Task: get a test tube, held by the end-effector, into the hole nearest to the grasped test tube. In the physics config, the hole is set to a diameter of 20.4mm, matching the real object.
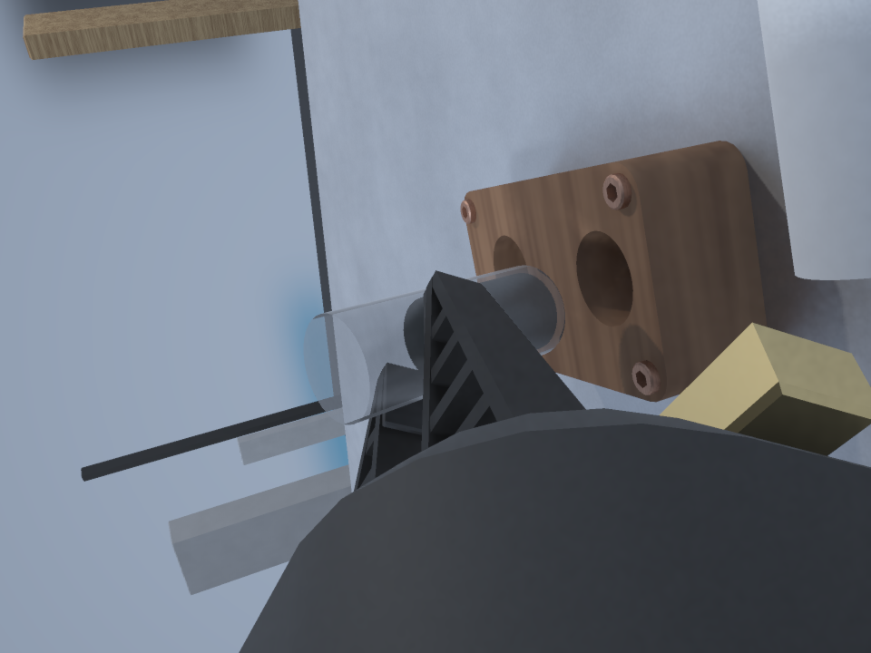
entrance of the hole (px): [603, 279]
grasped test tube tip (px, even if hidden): [531, 309]
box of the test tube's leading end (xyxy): [501, 269, 564, 349]
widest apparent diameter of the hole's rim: 98 px
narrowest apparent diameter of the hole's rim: 53 px
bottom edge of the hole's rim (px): [615, 326]
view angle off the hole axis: 59°
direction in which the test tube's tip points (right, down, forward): [0.74, -0.21, 0.63]
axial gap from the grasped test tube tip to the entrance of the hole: 15 mm
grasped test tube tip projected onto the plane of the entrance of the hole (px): [594, 293]
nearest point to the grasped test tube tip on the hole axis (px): [539, 296]

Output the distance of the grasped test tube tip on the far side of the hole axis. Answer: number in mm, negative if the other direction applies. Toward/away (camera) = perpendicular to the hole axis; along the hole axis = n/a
5

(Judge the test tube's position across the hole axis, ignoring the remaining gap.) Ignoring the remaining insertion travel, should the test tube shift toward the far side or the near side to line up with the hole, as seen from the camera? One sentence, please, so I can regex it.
It should shift toward the near side.

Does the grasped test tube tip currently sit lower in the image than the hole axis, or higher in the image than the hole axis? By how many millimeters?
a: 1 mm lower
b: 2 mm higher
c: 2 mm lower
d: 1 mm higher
c

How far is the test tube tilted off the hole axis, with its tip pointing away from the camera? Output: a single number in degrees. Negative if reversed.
21

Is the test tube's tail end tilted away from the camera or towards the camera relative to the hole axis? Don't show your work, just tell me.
towards
